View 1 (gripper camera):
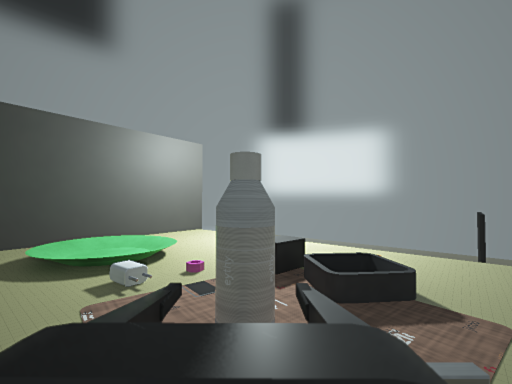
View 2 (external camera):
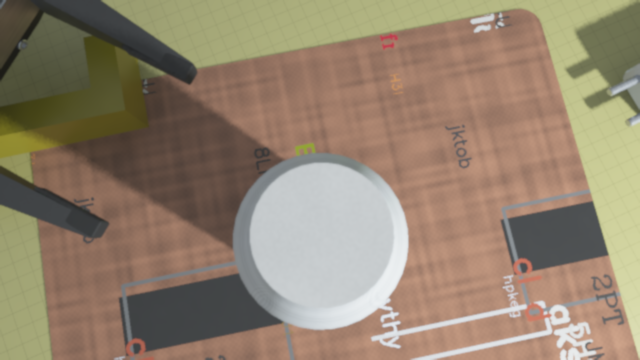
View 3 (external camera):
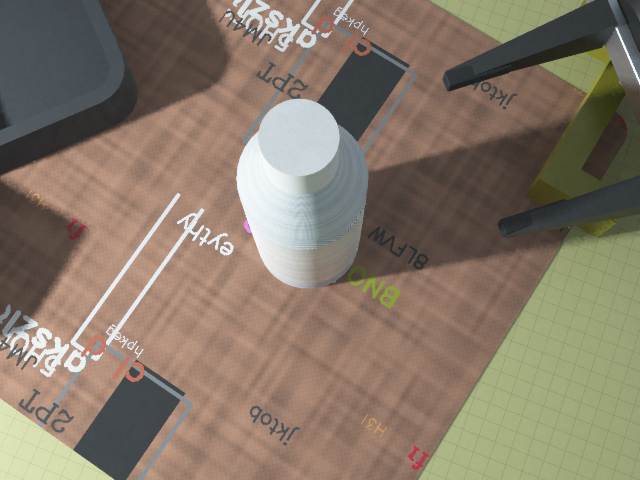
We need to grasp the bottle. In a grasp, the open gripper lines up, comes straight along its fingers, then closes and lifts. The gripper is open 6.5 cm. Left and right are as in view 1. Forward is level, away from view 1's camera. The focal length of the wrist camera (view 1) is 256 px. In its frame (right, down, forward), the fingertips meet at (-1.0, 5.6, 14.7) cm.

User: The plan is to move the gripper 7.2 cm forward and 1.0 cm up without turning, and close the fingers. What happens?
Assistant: It's held firmly, and lifts cleanly.
